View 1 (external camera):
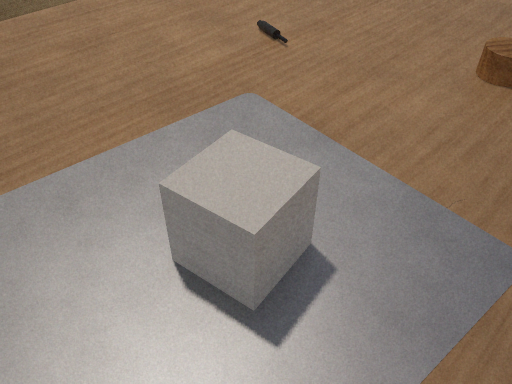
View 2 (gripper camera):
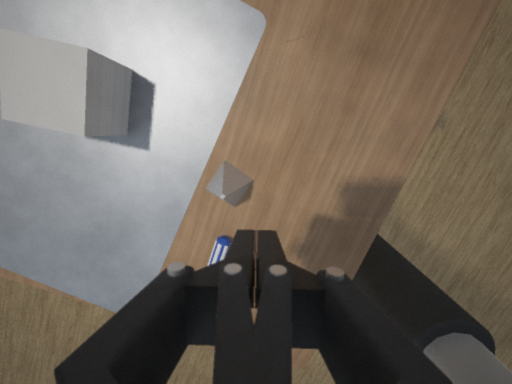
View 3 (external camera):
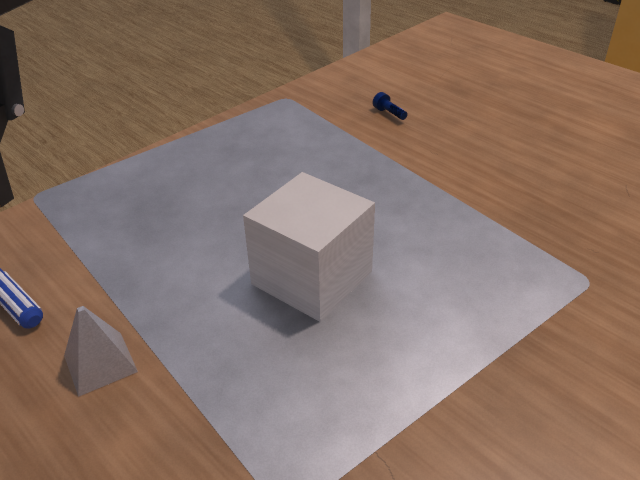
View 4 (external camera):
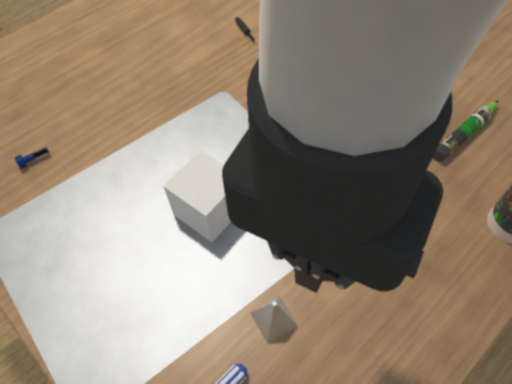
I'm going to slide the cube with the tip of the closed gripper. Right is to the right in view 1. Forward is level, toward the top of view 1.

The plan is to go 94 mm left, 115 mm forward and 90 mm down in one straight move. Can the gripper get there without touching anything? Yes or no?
No
